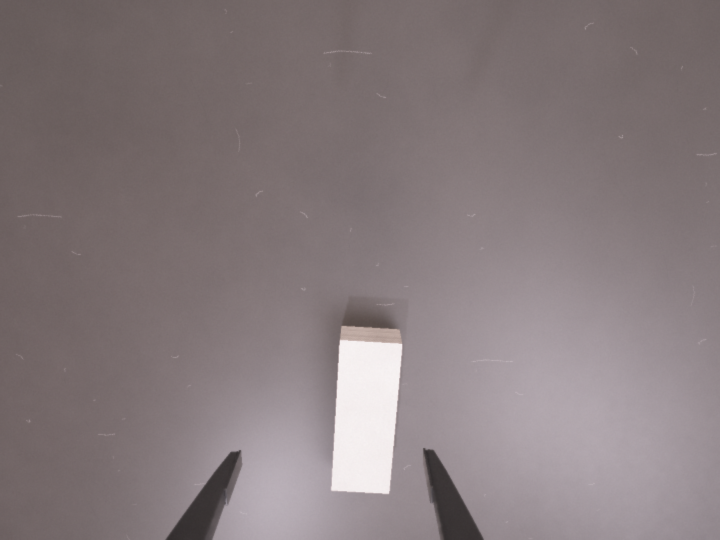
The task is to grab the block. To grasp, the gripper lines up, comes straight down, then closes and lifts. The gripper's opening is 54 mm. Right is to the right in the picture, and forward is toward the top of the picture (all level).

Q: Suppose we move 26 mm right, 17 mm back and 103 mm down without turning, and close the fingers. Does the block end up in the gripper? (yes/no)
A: no

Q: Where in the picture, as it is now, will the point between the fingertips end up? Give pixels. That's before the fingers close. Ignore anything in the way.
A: [397, 363]
